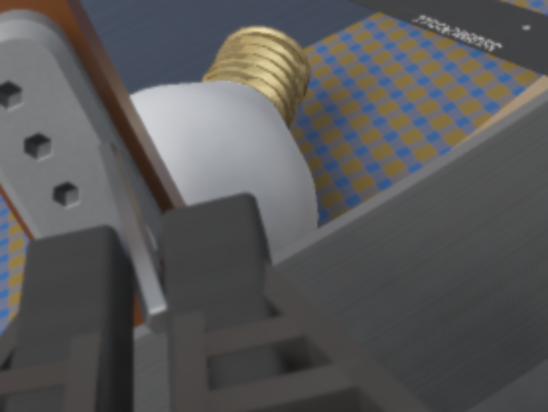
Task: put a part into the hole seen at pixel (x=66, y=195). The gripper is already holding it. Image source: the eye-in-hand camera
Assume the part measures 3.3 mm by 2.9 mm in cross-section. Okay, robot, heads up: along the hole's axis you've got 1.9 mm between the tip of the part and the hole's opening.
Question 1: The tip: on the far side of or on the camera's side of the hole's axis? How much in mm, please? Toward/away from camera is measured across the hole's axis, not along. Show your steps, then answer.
Tip at [106, 152], hole at [66, 195]
Gap along the axis ≈ 1.9 mm
Pushed straight in, it lands at [105, 145]
Its miss has a component of 47.5 px towards the camera
Scale that way ≈ 6.31 px/mm
Offset = 47.5 / 6.31 = 7.5 mm
Answer: 7.5 mm to the camera's side

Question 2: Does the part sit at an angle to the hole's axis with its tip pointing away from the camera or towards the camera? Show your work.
If it were straight, the part would be seen about 30° from end-on
It's seen about 24° from end-on
Its rear end leans 30 - 24 = 6° towards the camera, so its tip points away from the camera
Answer: Away

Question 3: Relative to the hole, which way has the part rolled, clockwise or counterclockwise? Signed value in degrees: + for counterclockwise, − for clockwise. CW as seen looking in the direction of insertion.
-8

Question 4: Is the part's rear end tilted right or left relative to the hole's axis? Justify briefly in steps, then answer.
Tip at [106, 152]
30 mm back along its center line: [143, 264]
If it were straight, that would be at [120, 293]
The difference has a component of 24.1 px right
At about 9.66 px/mm, that's 24.1 / 9.66 = 2.5 mm
Its rear end leans asin(2.5 / 30) = 5° that way, so its tip points left
Answer: Right

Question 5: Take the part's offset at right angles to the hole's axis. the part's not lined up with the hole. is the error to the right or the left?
to the right

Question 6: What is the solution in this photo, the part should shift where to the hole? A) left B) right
A

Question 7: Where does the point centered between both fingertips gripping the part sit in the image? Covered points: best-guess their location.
[147, 244]

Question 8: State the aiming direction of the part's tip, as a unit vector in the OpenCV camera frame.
[-0.15, -0.25, 0.96]

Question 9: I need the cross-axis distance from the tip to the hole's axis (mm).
9.4
